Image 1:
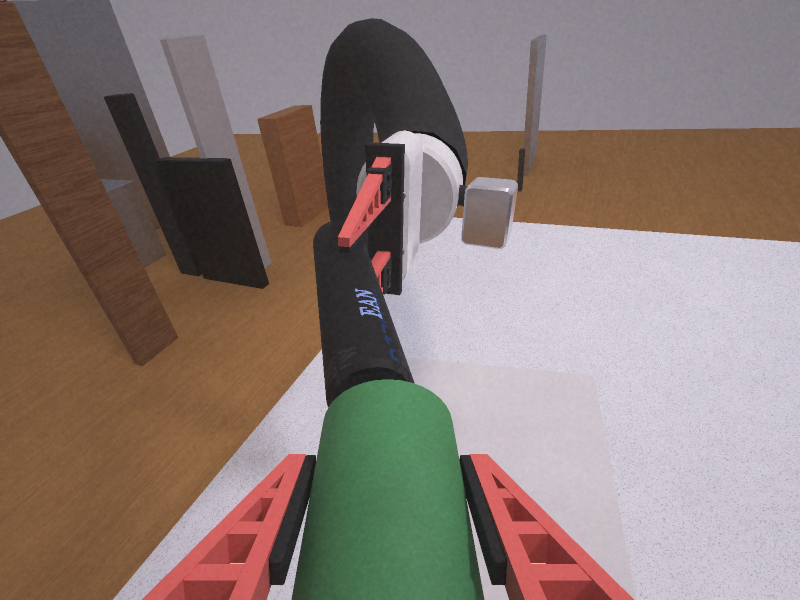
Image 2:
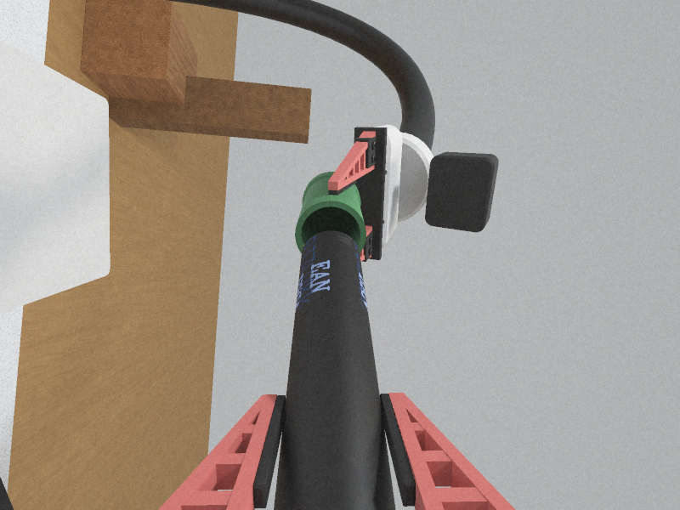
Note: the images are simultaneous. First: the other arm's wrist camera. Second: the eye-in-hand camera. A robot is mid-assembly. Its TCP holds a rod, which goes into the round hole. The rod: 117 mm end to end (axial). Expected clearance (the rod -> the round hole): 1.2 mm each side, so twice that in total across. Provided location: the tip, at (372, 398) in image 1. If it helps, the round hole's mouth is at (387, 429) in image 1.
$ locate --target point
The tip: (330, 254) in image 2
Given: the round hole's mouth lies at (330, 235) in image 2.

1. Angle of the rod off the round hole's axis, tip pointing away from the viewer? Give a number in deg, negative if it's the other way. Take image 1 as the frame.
0.5
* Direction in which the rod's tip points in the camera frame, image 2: [-0.01, -0.55, 0.83]
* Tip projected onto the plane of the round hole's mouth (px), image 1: (370, 429)
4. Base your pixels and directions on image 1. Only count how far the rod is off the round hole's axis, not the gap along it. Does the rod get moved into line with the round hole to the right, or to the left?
right
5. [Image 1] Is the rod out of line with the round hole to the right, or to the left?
left
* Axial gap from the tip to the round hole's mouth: 12 mm
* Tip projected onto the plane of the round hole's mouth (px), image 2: (330, 244)
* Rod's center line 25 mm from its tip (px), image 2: (331, 288)
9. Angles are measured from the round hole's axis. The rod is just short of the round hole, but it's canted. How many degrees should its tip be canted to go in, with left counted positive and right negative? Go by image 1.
+10.6°
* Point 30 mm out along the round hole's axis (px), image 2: (330, 260)
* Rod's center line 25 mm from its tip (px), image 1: (360, 346)
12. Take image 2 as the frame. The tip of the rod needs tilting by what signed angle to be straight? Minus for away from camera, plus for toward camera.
-10.6°
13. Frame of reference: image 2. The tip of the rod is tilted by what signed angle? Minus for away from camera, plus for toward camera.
+10.6°
